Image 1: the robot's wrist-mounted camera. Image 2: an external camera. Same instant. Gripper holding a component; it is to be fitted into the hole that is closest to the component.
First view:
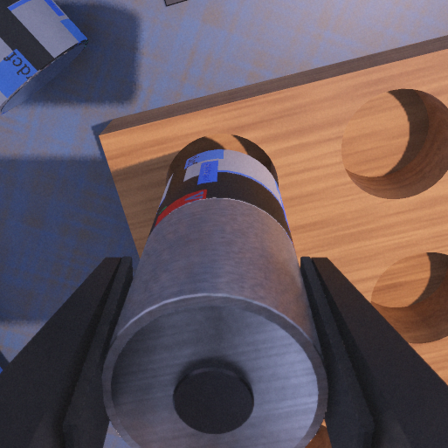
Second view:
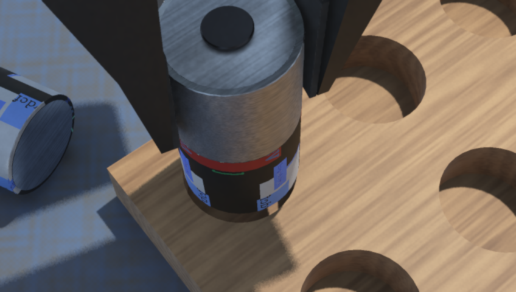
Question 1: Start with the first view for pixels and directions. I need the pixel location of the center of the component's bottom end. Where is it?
[222, 204]
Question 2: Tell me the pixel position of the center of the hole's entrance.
[221, 187]
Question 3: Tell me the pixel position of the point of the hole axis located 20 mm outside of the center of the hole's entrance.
[223, 220]
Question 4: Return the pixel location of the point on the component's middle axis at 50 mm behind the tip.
[216, 337]
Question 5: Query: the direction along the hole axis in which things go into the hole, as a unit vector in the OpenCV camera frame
[0.00, -0.24, 0.97]
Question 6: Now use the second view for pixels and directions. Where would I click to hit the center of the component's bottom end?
[241, 160]
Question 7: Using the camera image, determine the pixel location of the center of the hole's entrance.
[239, 169]
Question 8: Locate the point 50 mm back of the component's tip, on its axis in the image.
[230, 59]
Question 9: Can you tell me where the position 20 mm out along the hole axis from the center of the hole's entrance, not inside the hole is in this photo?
[239, 136]
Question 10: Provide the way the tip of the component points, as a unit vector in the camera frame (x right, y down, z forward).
[0.03, 0.47, 0.88]
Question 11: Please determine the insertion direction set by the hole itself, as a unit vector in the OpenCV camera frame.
[-0.01, 0.49, 0.87]
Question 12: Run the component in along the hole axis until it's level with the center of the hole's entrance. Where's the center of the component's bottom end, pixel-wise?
[241, 174]
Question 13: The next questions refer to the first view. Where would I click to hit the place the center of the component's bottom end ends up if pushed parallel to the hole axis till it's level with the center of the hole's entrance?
[221, 192]
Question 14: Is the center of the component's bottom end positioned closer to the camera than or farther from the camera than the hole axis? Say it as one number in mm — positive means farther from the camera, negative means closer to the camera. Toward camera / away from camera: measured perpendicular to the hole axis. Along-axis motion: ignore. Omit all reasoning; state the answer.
1.4
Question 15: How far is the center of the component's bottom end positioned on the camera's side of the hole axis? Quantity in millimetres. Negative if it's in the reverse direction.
-1.4
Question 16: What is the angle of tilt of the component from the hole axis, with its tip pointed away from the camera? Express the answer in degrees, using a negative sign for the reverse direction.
0
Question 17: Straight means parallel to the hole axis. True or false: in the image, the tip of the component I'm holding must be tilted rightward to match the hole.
False
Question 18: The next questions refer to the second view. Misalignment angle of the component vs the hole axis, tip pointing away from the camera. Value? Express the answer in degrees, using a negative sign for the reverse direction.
1
